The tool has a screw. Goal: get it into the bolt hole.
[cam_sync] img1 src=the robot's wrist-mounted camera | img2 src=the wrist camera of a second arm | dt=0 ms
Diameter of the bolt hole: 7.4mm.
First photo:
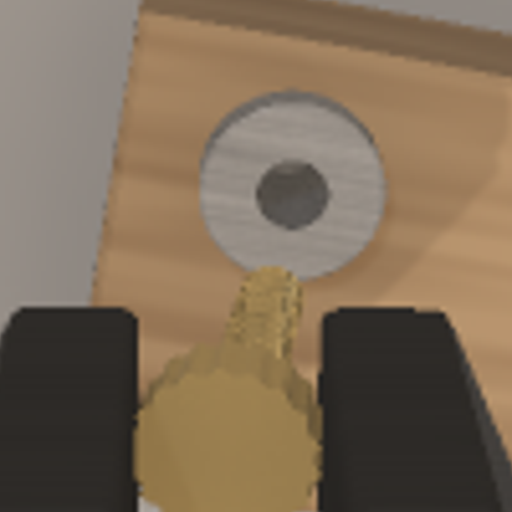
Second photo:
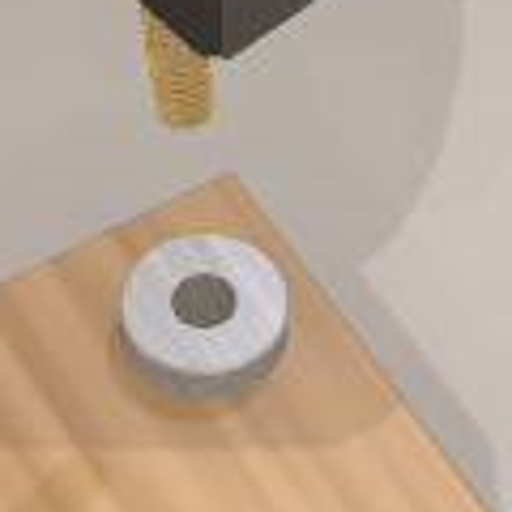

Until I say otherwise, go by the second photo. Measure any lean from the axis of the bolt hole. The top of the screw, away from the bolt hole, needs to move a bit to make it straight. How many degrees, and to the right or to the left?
6° to the right
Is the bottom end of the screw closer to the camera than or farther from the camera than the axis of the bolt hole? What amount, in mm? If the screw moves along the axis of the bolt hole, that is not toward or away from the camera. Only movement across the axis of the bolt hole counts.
farther, 2.3 mm
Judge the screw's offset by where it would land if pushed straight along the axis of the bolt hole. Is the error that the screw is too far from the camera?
Yes
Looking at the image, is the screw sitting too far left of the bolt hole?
Yes
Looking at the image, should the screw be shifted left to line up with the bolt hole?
No
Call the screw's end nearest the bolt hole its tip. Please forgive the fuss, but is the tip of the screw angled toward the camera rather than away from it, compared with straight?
Yes
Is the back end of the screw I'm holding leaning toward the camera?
No.
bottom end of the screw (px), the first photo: [272, 295]
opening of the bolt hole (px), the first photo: [292, 195]
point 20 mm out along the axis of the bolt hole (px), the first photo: [301, 264]
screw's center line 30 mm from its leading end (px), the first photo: [227, 445]
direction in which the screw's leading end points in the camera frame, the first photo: [0.17, -0.43, 0.89]
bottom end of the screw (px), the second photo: [185, 111]
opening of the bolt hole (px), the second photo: [204, 300]
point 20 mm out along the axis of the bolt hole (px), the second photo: [204, 184]
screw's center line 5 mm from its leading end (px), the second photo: [180, 72]
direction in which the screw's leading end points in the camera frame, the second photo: [0.13, 0.49, 0.86]
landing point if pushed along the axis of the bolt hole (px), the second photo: [188, 284]
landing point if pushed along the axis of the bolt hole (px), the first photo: [264, 193]
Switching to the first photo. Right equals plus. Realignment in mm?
2.9 mm
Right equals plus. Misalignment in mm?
-2.9 mm
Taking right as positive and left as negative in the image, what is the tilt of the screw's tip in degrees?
8°
